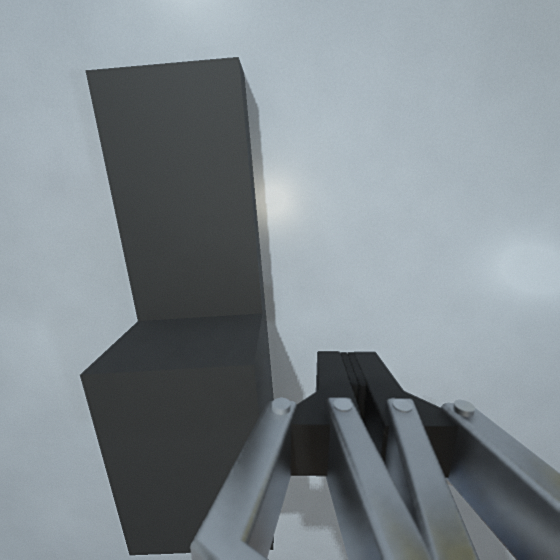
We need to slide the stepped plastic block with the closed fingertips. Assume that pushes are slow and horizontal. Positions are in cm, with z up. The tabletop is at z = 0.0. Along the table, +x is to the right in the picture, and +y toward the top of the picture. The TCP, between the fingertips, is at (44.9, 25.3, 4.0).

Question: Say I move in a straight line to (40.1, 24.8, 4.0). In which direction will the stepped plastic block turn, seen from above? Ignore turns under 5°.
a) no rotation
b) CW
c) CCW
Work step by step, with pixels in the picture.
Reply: The push goes from (345, 371) to (209, 382).
In the picture, it goes mostly left.
The center of mass is at (200, 358). Projected to the push's height, it's at (189, 382).
The push's line passes through the center of mass.
Pushing left, through the center of mass, slides it with almost no turn.
Answer: a

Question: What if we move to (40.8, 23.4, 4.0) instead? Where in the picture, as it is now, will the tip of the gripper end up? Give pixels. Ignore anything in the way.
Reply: (230, 414)

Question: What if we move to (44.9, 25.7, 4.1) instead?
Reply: (346, 361)
